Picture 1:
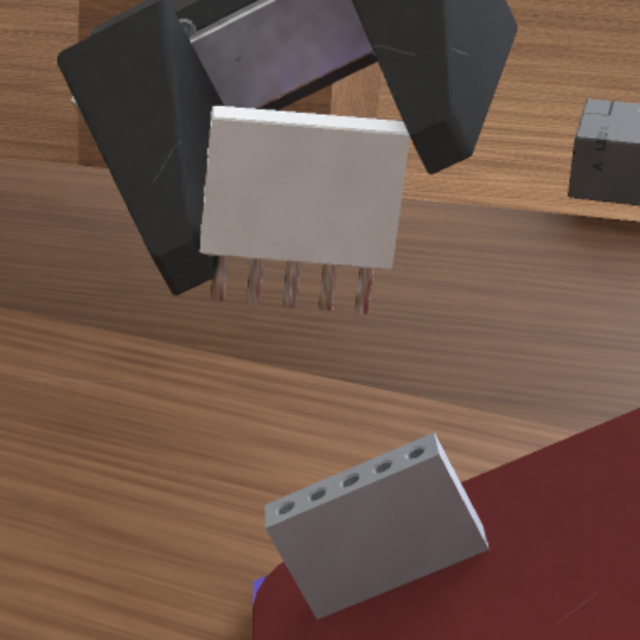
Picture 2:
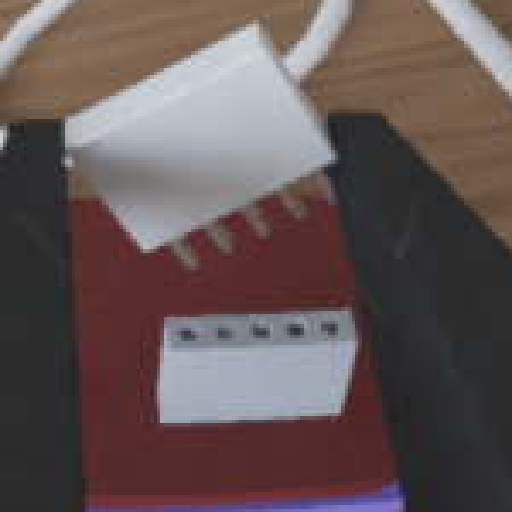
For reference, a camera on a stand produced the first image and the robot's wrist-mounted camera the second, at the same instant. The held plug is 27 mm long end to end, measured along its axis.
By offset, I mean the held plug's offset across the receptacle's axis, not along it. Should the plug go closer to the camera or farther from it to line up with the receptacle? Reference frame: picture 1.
Closer
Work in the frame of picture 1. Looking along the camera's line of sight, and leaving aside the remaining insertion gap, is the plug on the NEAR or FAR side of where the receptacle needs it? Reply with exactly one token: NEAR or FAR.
FAR
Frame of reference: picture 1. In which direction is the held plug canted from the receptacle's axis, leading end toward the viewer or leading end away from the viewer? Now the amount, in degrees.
Away, 6.2°
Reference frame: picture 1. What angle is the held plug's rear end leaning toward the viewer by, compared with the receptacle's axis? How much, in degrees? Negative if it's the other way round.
+6.2
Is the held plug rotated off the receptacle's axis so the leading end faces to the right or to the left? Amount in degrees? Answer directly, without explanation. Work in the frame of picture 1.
Left, 31.6°
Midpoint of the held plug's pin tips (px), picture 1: (289, 305)
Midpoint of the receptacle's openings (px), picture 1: (349, 480)
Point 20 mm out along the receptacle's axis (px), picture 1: (287, 365)
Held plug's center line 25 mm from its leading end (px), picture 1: (308, 134)
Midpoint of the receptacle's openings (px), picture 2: (261, 330)
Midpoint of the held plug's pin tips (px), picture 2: (264, 229)
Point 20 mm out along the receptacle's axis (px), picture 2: (277, 229)
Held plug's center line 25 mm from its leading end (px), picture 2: (169, 99)
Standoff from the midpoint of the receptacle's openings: 25.6 mm
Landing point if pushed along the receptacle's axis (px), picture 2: (244, 361)
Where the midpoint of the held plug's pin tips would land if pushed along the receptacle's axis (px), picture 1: (367, 451)
